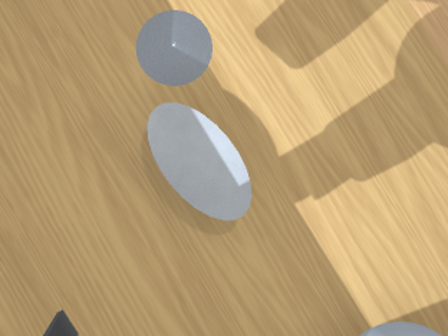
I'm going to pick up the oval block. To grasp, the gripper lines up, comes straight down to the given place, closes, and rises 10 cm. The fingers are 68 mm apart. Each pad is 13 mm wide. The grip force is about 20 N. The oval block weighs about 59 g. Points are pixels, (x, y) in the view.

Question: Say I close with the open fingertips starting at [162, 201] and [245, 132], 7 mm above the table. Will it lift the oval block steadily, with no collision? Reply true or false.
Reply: true
